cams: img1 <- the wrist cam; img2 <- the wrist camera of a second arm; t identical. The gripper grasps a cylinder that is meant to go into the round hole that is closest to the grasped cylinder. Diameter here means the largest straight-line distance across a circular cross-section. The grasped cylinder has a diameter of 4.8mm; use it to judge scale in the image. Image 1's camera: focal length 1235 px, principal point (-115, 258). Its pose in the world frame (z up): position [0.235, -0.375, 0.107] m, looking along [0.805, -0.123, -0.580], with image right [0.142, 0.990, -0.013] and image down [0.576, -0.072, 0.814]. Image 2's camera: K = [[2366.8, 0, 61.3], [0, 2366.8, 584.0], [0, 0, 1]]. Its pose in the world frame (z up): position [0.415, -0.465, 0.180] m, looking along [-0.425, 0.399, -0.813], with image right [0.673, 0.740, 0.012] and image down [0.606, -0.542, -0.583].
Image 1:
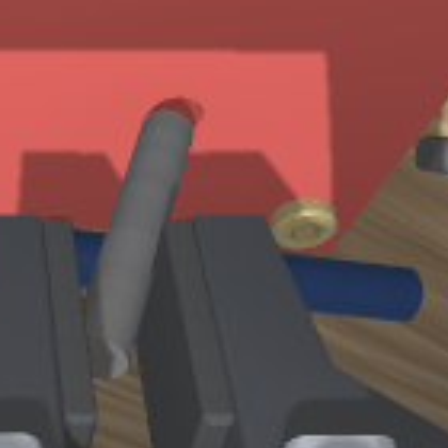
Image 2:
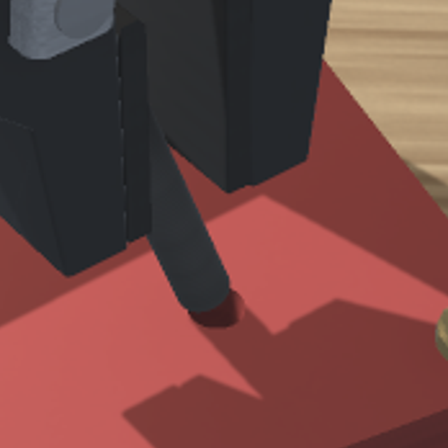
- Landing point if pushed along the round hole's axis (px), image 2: (201, 307)
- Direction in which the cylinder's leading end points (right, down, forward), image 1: [0.34, -0.69, 0.64]
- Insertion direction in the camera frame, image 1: [0.01, -0.81, 0.58]
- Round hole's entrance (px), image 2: (216, 306)
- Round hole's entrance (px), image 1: (175, 116)
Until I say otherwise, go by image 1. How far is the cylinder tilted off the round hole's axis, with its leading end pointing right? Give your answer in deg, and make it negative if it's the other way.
+16
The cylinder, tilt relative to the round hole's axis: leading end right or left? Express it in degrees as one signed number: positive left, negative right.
-16
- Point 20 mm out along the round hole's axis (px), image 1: (205, 294)
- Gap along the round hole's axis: 2.3 mm
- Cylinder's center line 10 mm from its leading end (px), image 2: (169, 217)
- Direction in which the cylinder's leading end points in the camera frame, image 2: [0.33, 0.48, 0.81]
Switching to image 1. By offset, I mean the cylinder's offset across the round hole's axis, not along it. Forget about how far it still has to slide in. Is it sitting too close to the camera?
Yes
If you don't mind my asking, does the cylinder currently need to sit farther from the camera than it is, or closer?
farther
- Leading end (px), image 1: (167, 131)
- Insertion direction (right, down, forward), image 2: [-0.01, 0.58, 0.81]
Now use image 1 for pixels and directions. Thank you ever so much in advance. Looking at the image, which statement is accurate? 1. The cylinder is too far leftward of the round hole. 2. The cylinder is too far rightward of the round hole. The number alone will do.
1
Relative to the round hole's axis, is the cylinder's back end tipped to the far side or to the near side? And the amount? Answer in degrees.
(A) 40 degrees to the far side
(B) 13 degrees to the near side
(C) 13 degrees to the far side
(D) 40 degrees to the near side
B
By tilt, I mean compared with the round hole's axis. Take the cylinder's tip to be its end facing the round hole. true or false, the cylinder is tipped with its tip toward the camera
false
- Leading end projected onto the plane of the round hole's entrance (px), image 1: (164, 112)
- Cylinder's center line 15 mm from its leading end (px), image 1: (133, 242)
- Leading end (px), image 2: (203, 289)
